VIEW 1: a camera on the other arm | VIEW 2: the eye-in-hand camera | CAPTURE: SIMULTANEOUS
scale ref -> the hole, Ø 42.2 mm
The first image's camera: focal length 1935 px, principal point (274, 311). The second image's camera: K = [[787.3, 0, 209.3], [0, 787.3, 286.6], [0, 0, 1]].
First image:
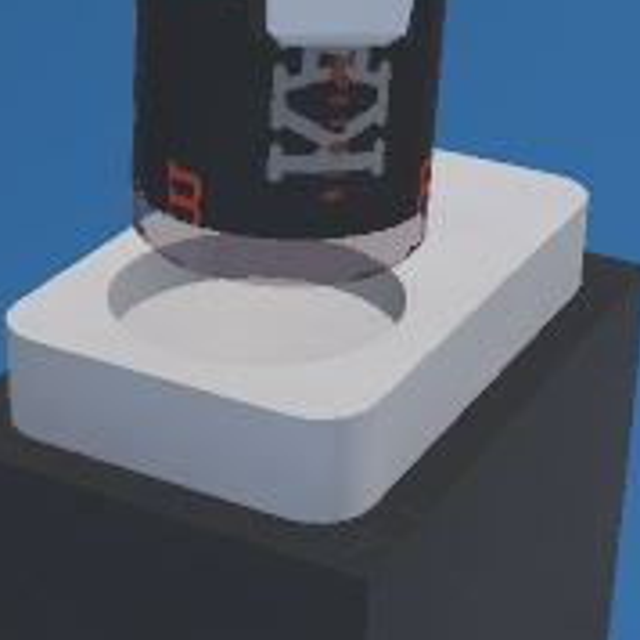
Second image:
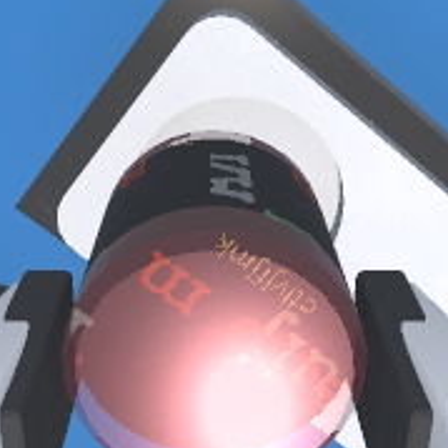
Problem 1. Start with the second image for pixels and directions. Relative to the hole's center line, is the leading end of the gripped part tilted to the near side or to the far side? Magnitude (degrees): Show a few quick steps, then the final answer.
Leading end at (213, 233)
30 mm back along its center line: (213, 310)
If it were straight, that would be at (204, 302)
The difference has a component of 7.5 px to the far side
At about 6.0 px/mm, that's 7.5 / 6.0 = 1.2 mm
Its tail end leans asin(1.2 / 30) = 2° that way, so its leading end points to the near side
So: 2 degrees to the near side
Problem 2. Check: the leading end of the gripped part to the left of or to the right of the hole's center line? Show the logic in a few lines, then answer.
Leading end at (213, 233), hole at (235, 205)
Gap along the axis ≈ 10.8 mm
Pushed straight in, it lands at (215, 215)
Its miss has a component of 19.4 px left
Scale that way ≈ 5.08 px/mm
Offset = 19.4 / 5.08 = 3.8 mm
So: Left
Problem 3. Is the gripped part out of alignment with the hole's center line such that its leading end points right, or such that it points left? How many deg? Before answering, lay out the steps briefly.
Leading end at (213, 233)
30 mm back along its center line: (213, 310)
If it were straight, that would be at (204, 302)
The difference has a component of 9.8 px right
At about 6.64 px/mm, that's 9.8 / 6.64 = 1.5 mm
Its tail end leans asin(1.5 / 30) = 3° that way, so its leading end points left
So: 3 degrees left
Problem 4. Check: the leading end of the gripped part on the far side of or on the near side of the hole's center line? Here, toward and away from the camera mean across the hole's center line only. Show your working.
The second image: leading end at (213, 233), hole at (235, 205)
The first image: leading end at (277, 234), hole at (257, 294)
Let g be the gap along the axis, d the offset away from the second image's camera, and s the offset to the right in the second image
s ≈ -3.8 mm
In the second image it looks 5.4 mm out along the axis: 0.31 g + 0.95 d + 0.04 s = 5.4
In the first image it looks 8.1 mm out along the axis: 0.9 g + 0.04 d + 0.44 s = 8.1
Solving: g = 10.8 mm, d = 2.3 mm
So: Far side
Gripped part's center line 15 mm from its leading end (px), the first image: (283, 129)
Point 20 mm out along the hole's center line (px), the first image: (258, 161)
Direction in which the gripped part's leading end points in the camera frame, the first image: [-0.05, 0.91, 0.40]
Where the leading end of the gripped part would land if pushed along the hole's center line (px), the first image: (276, 306)
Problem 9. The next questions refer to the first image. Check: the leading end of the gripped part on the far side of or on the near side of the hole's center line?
Near side
